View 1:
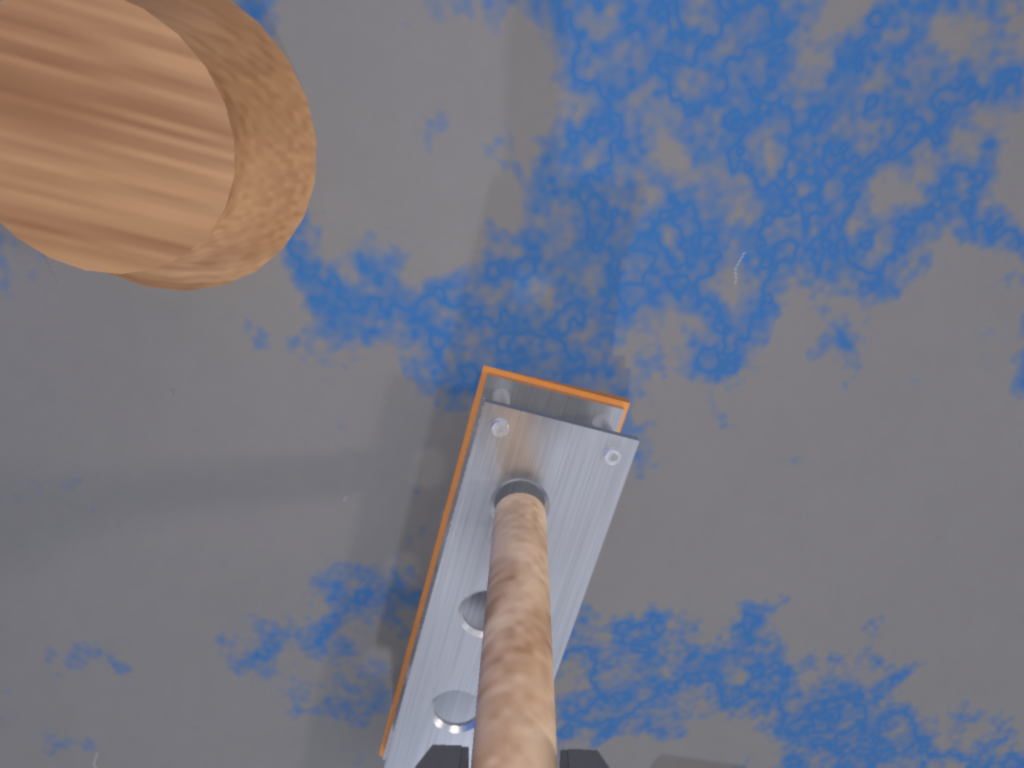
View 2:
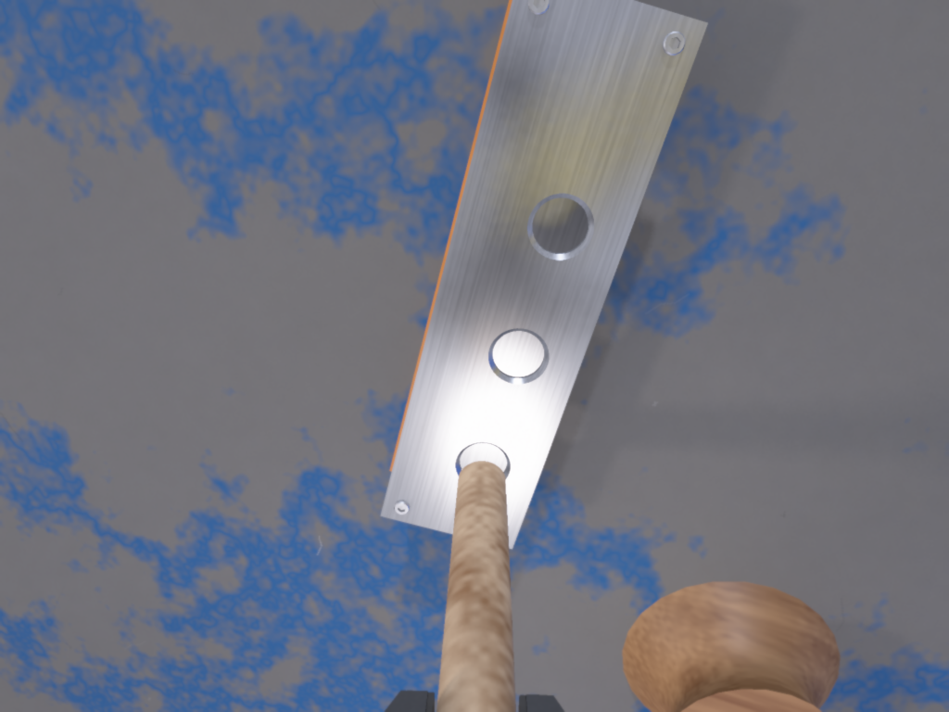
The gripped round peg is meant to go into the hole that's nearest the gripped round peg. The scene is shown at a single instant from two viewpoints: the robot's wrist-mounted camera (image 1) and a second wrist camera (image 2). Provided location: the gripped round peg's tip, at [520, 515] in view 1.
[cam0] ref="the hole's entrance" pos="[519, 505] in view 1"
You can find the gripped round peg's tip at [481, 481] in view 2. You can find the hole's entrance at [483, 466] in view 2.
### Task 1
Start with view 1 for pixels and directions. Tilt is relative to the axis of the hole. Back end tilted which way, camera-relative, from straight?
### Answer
Away from the camera.
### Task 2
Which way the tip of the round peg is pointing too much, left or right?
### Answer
It points too much to the right.
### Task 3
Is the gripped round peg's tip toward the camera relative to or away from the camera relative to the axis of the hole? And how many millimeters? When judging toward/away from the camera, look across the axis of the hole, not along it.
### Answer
0.8 mm toward
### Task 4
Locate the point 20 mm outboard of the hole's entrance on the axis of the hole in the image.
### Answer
[520, 547]
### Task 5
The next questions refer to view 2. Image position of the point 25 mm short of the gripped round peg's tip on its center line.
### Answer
[480, 539]
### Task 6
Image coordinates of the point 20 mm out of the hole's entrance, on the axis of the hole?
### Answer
[479, 509]
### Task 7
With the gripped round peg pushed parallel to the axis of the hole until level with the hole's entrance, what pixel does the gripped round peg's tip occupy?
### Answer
[482, 468]
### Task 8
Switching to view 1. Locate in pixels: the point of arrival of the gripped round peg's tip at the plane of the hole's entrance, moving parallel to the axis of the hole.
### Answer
[519, 503]
